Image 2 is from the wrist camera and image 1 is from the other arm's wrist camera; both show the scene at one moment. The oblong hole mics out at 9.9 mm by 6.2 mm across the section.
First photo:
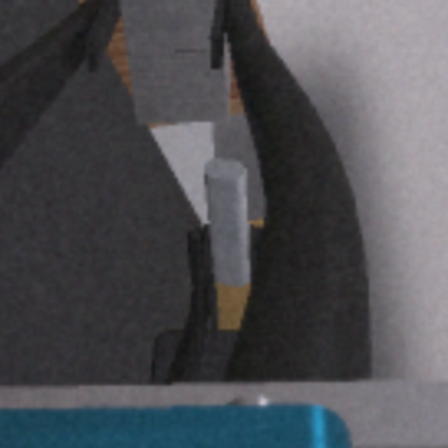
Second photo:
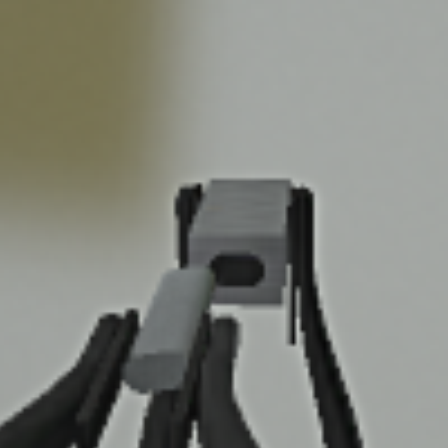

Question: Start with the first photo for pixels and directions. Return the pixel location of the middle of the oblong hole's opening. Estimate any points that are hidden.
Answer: [185, 96]
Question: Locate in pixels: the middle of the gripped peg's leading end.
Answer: [224, 168]
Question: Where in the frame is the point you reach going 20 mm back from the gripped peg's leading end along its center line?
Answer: [228, 231]
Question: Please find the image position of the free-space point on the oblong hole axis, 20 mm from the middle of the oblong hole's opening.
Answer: [193, 169]
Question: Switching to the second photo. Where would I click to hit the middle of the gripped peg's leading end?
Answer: [187, 283]
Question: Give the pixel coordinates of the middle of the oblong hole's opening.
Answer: [236, 270]
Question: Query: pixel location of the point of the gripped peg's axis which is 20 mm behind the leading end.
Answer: [171, 329]
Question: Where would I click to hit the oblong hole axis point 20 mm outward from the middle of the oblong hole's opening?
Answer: [227, 308]
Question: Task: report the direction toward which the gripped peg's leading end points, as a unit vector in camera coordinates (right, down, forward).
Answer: [-0.01, -0.22, 0.98]
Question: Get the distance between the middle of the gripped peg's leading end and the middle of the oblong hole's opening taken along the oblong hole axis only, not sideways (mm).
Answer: 27.8
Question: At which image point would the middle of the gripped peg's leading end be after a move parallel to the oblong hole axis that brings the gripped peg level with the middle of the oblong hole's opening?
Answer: [205, 233]
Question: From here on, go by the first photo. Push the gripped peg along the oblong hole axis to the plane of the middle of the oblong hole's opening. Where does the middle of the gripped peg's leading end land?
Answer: [216, 70]
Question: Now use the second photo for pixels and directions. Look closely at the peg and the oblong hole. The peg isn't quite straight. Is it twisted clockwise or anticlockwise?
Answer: anticlockwise
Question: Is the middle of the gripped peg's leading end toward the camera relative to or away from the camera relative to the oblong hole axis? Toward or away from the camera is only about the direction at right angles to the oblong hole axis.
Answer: Toward
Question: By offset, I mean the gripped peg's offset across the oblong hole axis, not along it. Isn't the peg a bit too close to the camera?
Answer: Yes
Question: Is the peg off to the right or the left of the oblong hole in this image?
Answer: The left
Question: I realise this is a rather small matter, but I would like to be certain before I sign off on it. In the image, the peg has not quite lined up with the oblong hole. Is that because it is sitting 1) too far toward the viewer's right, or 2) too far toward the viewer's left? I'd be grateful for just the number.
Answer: 2
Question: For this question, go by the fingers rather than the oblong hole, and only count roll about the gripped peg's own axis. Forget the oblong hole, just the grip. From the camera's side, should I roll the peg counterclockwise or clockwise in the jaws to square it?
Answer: clockwise
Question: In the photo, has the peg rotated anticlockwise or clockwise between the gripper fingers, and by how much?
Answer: It has rotated 10.3° anticlockwise between the fingers.
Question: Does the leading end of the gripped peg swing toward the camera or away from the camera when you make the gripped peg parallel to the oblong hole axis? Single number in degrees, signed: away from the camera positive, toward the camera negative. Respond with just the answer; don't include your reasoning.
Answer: 0.1
